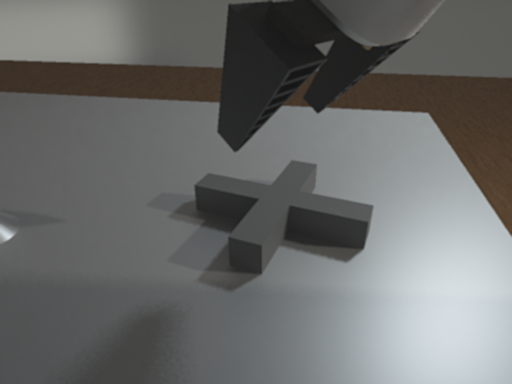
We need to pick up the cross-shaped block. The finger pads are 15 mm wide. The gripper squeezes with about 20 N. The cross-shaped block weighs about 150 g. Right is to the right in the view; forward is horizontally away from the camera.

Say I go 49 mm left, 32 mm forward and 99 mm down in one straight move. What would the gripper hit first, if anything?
The cross-shaped block
